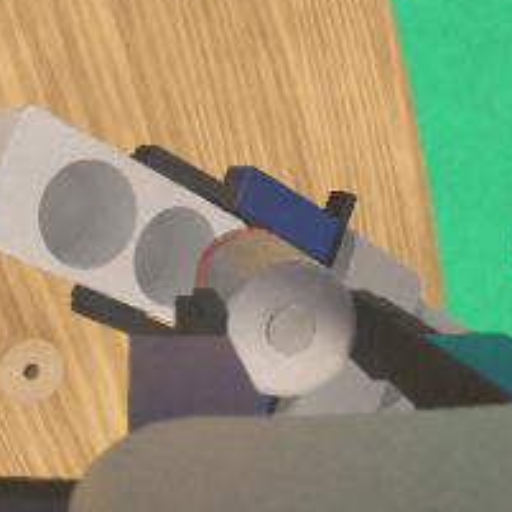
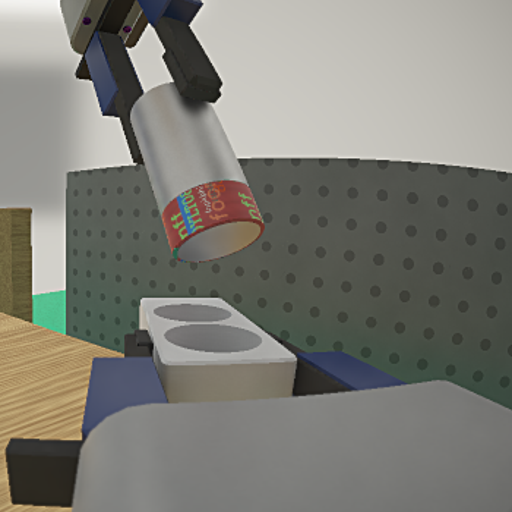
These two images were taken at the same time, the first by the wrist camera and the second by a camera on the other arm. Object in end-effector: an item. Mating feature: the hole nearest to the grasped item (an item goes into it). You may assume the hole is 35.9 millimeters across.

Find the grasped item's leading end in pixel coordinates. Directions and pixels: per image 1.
(246, 279)
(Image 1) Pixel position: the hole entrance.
(177, 257)
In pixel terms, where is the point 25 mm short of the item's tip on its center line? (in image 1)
(261, 296)
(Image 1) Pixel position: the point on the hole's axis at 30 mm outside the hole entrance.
(231, 271)
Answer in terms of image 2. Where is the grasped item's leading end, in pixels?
(219, 243)
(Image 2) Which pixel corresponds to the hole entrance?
(213, 336)
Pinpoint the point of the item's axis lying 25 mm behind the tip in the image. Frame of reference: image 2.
(197, 181)
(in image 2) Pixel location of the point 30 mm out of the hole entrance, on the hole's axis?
(217, 253)
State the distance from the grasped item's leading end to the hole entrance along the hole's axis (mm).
33.7
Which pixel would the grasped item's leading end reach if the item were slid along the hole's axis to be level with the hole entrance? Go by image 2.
(214, 339)
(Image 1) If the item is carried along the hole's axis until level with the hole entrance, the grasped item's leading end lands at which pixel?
(185, 262)
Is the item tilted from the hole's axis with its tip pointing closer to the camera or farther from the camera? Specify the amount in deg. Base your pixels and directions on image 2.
24° closer
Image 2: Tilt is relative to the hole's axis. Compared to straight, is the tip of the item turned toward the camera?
Yes
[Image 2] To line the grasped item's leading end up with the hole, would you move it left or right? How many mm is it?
0.6 mm left
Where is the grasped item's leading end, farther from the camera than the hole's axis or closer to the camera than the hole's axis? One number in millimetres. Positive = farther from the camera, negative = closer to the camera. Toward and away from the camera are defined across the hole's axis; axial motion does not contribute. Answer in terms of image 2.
-3.9
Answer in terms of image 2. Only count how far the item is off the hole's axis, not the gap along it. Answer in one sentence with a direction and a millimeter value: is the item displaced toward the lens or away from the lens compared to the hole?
It is displaced 3.9 mm toward the lens.
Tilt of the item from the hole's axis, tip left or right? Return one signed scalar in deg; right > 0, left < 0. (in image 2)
19
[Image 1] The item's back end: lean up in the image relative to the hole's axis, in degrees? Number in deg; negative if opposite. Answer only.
-8
